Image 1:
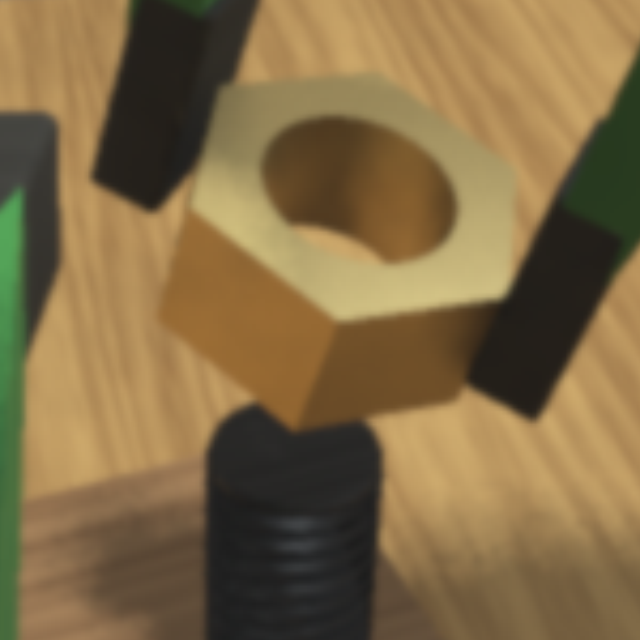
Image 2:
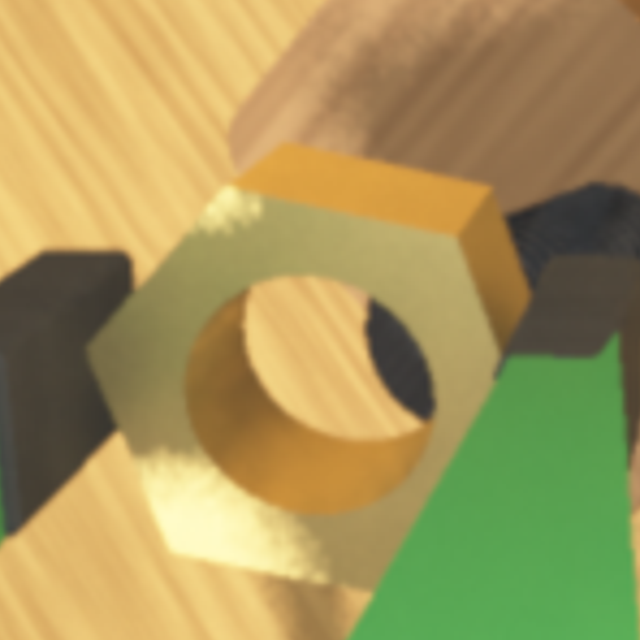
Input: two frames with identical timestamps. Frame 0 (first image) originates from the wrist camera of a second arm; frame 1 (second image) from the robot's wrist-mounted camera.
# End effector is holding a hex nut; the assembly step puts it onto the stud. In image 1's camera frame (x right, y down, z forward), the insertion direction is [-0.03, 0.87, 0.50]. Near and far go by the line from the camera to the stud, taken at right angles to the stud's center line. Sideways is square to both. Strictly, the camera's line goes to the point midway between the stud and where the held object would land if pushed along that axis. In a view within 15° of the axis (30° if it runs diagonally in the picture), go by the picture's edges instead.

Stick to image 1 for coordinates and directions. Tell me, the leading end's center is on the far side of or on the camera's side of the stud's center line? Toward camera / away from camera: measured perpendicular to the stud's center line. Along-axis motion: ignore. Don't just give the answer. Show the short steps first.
Image 1: leading end at (317, 298), stud at (295, 447)
Image 2: leading end at (359, 332), stud at (447, 338)
Let g be the gap along the axis, d the offset away from image 1's camera, and s the offset to the right in image 1
s ≈ 1.6 mm
In image 1 it looks 15.6 mm out along the axis: 0.76 g + 0.65 d = 15.6
In image 2 it looks -3.9 mm across the axis (down is positive): -1.0 d + 0.09 s = -3.9
Solving: g = 17.1 mm, d = 4.0 mm
Final answer: Far side
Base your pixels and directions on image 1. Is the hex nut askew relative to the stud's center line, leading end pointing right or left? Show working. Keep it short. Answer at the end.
Leading end at (317, 298)
10 mm back along its center line: (341, 234)
If it were straight, that would be at (320, 219)
The difference has a component of 21.6 px right
At about 9.73 px/mm, that's 21.6 / 9.73 = 2.2 mm
Its tail end leans asin(2.2 / 10) = 13° that way, so its leading end points left
Final answer: Left
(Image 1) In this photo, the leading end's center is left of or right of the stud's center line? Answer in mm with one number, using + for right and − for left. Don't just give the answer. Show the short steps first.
Leading end at (317, 298), stud at (295, 447)
Gap along the axis ≈ 17.1 mm
Pushed straight on, it lands at (311, 424)
Its miss has a component of 15.0 px right
Scale that way ≈ 9.15 px/mm
Offset = 15.0 / 9.15 = 1.6 mm
Final answer: 1.6
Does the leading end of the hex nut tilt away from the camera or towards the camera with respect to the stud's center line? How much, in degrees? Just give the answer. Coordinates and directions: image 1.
11° away
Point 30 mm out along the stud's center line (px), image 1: (304, 217)
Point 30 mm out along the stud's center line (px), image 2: (282, 415)
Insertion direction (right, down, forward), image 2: [0.29, -0.16, 0.94]
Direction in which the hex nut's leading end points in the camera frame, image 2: [0.02, -0.26, 0.97]
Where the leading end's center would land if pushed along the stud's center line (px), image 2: (447, 295)
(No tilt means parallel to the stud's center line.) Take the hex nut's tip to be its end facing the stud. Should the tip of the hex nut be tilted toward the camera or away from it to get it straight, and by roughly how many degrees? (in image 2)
Toward the camera, 12°
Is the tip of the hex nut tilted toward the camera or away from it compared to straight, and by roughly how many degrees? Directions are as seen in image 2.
Away from the camera, 12°
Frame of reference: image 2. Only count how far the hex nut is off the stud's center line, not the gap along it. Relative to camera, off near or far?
Near
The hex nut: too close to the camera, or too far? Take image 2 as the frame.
Too close
